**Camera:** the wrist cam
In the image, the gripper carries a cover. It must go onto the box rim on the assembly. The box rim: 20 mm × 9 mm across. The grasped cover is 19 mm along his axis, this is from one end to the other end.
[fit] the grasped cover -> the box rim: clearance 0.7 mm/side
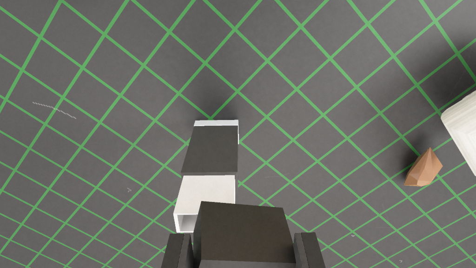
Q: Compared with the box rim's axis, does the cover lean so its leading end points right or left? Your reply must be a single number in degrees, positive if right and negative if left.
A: -7
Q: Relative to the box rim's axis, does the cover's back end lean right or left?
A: Right
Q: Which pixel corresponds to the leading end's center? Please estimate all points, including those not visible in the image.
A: [237, 219]
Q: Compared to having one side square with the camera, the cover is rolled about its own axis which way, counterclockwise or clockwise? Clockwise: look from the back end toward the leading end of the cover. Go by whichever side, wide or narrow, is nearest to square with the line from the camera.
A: Clockwise
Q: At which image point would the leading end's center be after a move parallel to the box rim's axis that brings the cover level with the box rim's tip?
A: [237, 212]
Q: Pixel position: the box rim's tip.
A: [204, 223]
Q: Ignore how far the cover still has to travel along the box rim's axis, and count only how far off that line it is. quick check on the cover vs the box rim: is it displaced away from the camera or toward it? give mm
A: toward the camera, 6.0 mm
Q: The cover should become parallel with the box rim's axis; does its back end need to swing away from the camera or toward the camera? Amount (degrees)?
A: Toward, 5°
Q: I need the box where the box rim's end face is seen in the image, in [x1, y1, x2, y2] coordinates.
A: [173, 213, 234, 232]
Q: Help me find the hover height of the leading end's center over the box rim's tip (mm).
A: 3.1 mm
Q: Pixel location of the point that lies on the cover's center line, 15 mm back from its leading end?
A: [243, 264]
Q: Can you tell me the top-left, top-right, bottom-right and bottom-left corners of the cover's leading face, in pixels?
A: [201, 200], [282, 207], [268, 235], [193, 230]
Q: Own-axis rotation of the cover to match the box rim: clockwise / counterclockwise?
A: Counterclockwise
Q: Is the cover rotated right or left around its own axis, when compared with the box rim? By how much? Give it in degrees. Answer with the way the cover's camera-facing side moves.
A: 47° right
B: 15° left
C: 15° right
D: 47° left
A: C
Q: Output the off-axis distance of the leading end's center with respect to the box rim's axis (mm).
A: 12.2 mm
